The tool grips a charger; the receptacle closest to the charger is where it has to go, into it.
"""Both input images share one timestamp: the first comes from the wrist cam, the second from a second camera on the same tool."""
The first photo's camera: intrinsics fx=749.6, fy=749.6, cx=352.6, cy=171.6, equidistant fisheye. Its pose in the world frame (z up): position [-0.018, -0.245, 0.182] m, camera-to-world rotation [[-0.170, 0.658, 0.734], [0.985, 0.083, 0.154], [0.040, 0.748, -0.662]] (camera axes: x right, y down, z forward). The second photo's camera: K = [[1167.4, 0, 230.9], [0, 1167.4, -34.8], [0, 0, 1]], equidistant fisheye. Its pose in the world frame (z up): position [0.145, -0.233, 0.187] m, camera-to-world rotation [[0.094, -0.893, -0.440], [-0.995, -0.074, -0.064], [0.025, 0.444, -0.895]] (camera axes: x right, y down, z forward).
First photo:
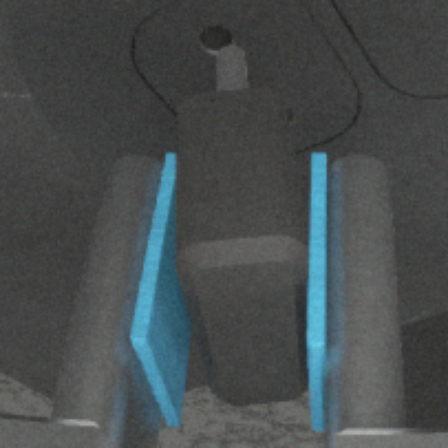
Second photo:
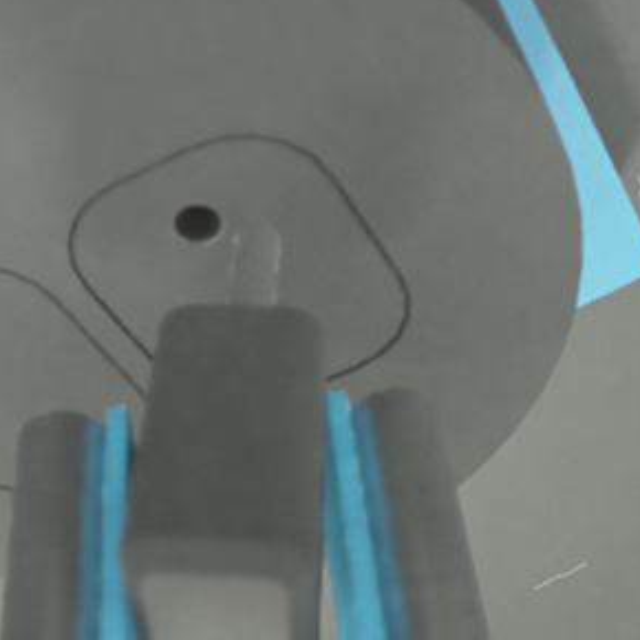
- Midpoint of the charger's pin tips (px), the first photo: (236, 103)
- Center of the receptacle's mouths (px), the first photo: (248, 80)
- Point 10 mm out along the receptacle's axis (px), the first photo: (244, 125)
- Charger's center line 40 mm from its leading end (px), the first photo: (252, 322)
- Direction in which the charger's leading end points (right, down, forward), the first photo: [-0.15, -0.72, 0.68]
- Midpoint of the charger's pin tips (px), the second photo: (261, 302)
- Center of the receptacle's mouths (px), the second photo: (243, 284)
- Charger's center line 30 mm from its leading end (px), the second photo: (238, 543)
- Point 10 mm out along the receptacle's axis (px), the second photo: (247, 349)
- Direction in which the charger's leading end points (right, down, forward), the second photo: [0.08, -0.48, 0.87]
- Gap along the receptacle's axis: 4.1 mm
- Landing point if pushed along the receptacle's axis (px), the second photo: (259, 276)
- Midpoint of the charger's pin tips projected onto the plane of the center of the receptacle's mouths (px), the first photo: (237, 85)

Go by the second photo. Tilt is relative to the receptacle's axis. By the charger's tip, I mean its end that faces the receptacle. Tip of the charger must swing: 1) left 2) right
1

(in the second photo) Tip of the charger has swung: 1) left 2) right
2

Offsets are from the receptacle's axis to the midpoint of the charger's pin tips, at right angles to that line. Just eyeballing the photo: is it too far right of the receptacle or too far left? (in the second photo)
It's too far right.

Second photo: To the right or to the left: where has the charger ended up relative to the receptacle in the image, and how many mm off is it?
To the right, 1.8 mm

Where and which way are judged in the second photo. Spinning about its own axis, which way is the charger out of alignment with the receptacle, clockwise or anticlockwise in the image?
It's out clockwise.

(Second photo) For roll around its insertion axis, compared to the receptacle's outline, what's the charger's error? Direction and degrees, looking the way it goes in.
Clockwise 27°

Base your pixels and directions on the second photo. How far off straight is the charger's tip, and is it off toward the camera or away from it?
2°, toward the camera

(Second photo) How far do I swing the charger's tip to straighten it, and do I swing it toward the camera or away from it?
2°, away from the camera
